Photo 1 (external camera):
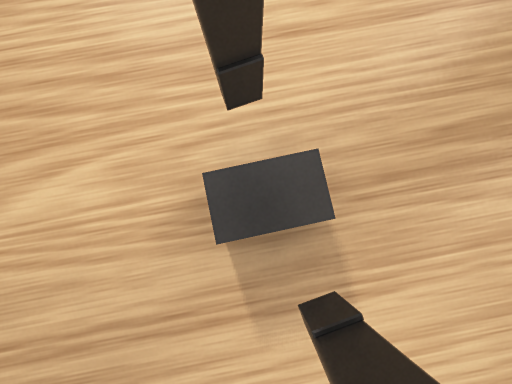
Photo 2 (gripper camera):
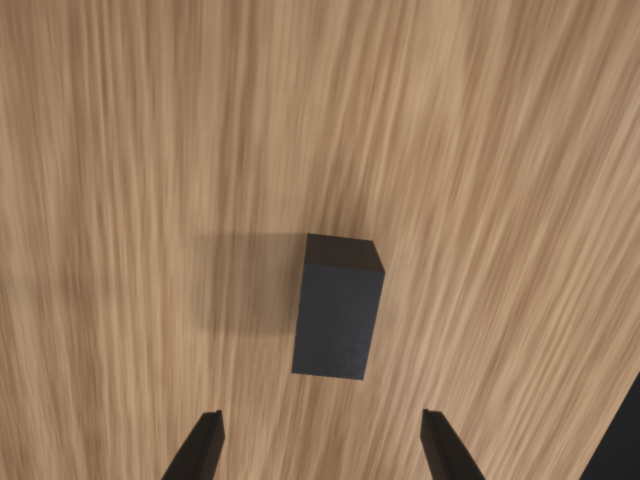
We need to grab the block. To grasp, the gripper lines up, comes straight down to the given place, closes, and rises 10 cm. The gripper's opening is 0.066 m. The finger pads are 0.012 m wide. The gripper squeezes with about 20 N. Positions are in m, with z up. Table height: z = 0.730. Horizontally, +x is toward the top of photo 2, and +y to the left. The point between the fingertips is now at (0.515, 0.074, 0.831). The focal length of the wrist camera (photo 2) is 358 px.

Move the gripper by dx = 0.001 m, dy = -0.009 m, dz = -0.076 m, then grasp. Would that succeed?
Yes.
